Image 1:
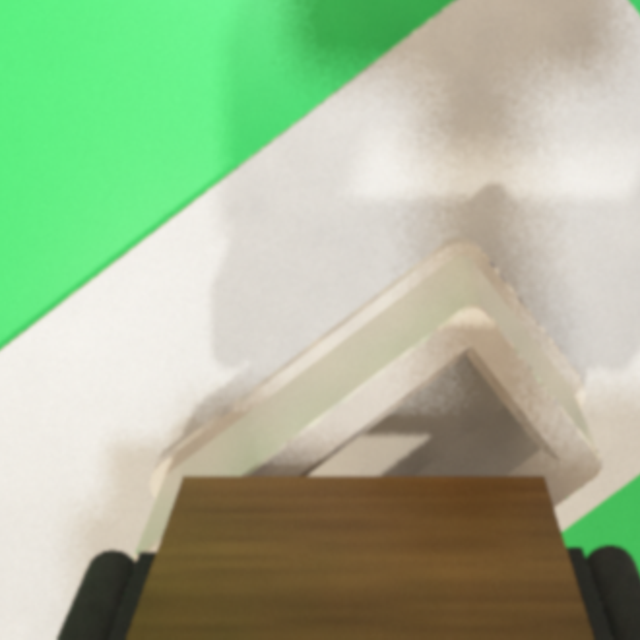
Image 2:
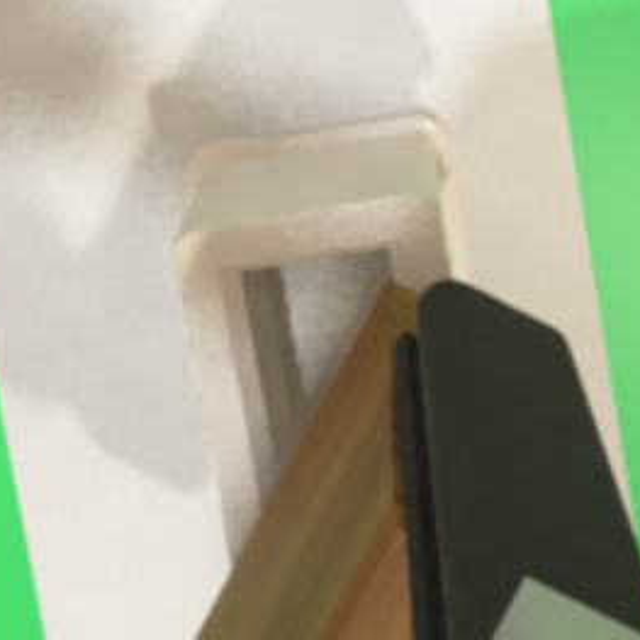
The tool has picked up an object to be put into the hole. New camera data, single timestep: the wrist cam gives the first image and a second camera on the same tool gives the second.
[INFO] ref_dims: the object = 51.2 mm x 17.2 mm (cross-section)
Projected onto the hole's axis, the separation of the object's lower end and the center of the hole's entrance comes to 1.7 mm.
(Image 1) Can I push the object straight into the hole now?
No. Roll the object 37° counterclockwise, as seen from its rear end. Then guide it straight in.
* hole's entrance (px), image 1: (365, 518)
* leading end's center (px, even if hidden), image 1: (363, 529)
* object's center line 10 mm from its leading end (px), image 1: (362, 600)
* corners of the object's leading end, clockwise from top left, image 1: (191, 476), (536, 477), (536, 582), (193, 581)
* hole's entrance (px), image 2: (351, 484)
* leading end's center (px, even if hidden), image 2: (351, 499)
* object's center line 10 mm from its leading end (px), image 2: (348, 589)
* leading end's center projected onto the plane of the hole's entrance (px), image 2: (351, 486)
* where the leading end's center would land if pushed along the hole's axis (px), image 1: (364, 519)
